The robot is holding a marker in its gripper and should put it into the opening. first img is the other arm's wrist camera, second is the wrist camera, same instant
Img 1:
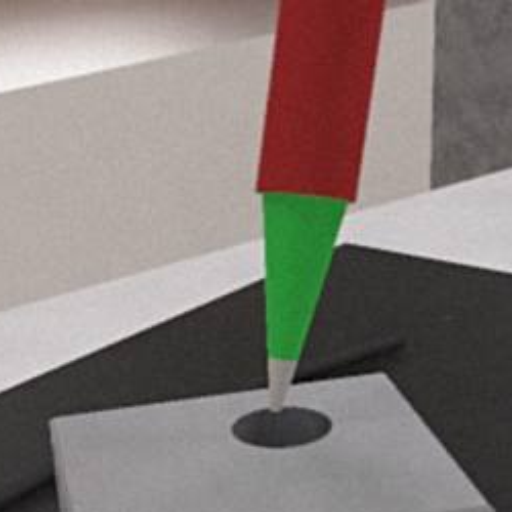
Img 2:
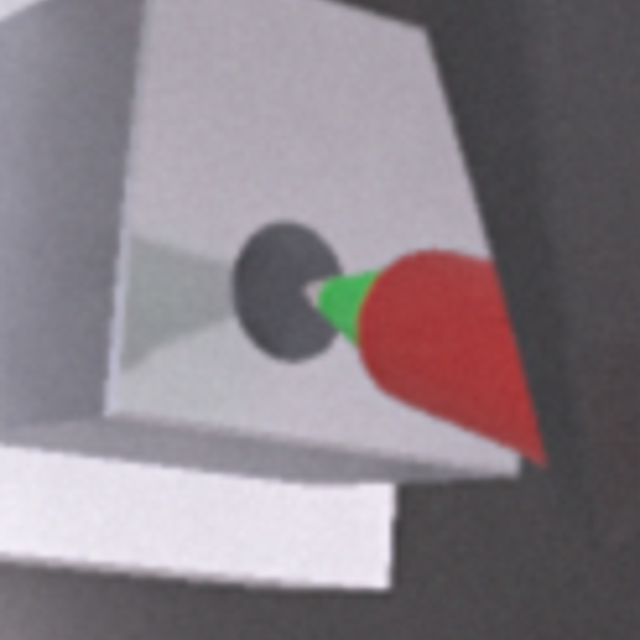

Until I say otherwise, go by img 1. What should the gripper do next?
Tilt the marker's tail end 10° to the left and 18° nearer to the camera, pivoting on its leading end. Shift the marker 1.0 mm to the right. Then push it straight in.
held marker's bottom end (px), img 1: (275,411)
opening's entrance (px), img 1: (281,426)
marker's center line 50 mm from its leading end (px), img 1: (314,129)
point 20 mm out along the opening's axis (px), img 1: (278,324)
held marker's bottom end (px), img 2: (311,290)
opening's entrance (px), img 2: (290,291)
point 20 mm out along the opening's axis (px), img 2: (384,273)
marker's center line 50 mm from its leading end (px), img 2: (474,342)
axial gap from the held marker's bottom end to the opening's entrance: 3.3 mm
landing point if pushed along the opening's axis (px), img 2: (296,293)
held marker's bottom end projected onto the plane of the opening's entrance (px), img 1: (276,427)

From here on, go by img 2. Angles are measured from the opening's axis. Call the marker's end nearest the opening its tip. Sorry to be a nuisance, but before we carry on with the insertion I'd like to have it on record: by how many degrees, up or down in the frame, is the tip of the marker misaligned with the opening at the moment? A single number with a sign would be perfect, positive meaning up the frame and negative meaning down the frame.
+10°

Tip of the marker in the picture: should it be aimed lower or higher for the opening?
lower
